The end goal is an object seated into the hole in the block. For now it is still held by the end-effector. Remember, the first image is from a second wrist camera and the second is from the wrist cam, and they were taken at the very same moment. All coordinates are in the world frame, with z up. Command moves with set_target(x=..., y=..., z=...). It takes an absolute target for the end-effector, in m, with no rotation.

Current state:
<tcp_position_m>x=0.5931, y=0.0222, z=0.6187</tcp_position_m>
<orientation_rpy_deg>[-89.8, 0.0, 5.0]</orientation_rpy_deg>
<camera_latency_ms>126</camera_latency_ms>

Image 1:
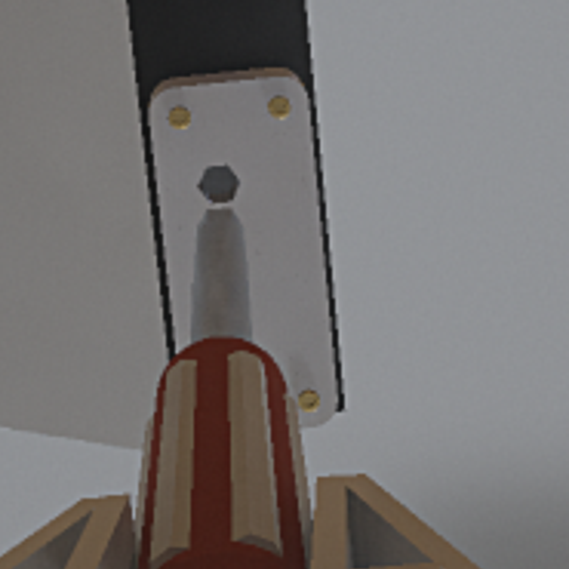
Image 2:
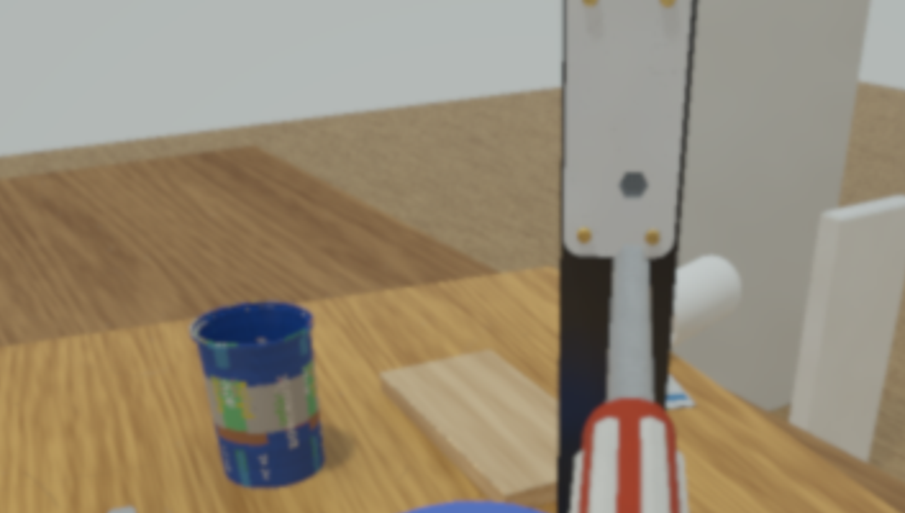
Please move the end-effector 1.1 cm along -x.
set_target(x=0.5821, y=0.0222, z=0.6187)
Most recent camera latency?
126 ms
